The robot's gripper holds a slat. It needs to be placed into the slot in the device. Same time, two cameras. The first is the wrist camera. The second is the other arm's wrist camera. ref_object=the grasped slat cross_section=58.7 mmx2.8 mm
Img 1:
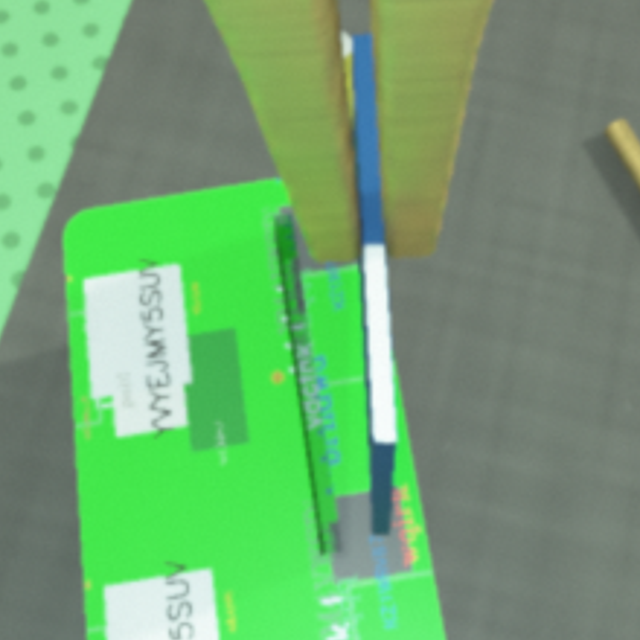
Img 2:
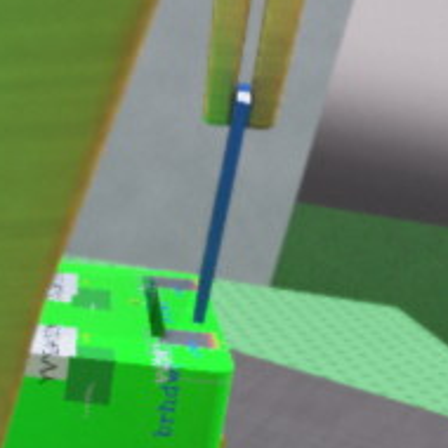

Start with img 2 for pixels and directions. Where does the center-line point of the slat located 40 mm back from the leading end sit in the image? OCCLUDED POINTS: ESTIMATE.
(235, 134)

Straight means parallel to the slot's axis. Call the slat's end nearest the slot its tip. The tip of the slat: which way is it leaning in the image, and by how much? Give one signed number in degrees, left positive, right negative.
2.3°

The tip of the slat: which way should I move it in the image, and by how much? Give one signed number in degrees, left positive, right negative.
-2.3°

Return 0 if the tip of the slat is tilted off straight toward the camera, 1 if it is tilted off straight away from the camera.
0

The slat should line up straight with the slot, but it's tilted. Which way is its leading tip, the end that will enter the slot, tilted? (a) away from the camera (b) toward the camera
b

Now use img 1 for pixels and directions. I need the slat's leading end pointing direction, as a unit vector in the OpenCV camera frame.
[0.01, 0.46, 0.89]

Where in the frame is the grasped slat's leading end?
(371, 355)

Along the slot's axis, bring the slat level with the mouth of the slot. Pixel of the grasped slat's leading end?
(371, 361)

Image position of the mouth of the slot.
(304, 373)

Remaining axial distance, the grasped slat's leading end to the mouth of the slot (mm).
2.8 mm

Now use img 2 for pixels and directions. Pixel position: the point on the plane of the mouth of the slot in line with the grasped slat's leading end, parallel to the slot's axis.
(199, 308)

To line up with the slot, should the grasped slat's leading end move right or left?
Left

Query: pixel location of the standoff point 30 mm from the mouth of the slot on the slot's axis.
(171, 184)

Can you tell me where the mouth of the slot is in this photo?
(153, 304)

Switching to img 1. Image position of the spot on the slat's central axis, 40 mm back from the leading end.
(372, 252)

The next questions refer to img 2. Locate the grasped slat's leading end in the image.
(201, 297)

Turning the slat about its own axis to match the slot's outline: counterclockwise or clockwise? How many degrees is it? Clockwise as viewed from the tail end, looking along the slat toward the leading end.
Counterclockwise, 6.4°

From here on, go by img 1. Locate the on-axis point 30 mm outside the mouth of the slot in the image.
(287, 310)

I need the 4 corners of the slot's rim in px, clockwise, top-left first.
(271, 216), (291, 213), (342, 551), (320, 555)

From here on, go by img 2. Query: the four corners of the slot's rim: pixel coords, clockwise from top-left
(141, 275), (154, 276), (167, 338), (151, 336)

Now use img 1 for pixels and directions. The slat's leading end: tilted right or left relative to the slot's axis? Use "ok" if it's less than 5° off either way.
ok

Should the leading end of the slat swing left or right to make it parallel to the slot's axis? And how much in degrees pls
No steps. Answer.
Right, 2.5°
